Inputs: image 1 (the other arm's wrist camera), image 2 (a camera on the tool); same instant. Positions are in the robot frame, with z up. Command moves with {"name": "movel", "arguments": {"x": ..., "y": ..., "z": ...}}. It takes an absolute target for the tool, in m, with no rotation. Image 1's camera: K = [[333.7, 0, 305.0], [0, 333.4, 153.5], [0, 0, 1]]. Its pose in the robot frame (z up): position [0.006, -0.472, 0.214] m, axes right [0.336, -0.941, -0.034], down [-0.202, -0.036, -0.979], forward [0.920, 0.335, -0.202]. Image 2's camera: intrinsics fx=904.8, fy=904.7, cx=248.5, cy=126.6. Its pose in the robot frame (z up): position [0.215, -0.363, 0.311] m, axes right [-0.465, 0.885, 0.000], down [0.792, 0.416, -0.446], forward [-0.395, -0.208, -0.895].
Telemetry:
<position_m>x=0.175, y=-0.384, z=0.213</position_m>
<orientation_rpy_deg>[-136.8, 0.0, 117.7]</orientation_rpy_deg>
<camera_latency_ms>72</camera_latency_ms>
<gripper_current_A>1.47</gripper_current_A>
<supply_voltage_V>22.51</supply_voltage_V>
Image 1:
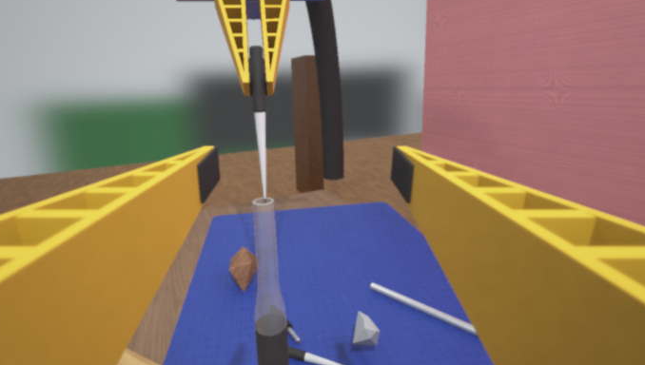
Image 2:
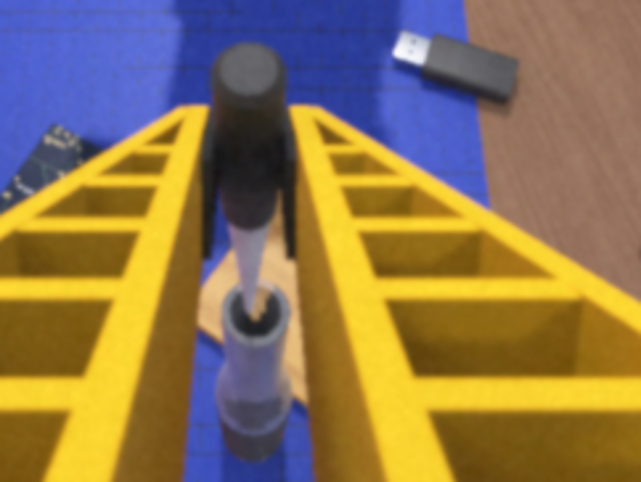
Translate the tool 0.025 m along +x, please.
{"name": "movel", "arguments": {"x": 0.200, "y": -0.384, "z": 0.213}}

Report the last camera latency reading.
72 ms
